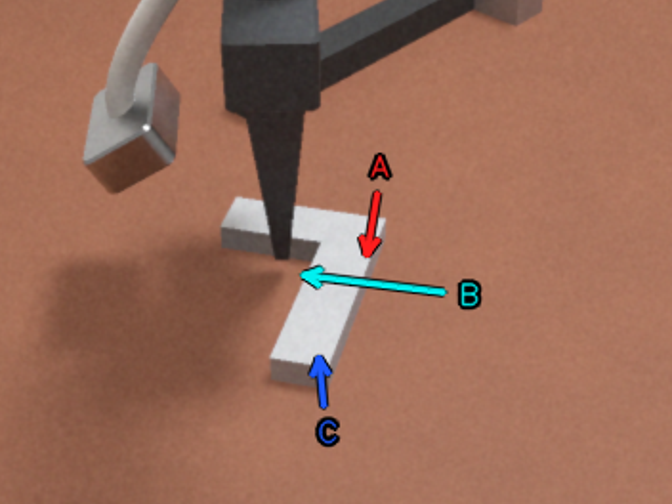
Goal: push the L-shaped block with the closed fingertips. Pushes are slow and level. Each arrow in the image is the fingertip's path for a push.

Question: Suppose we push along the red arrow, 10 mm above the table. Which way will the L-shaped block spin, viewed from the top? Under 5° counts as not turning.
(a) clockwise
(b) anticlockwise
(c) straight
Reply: a
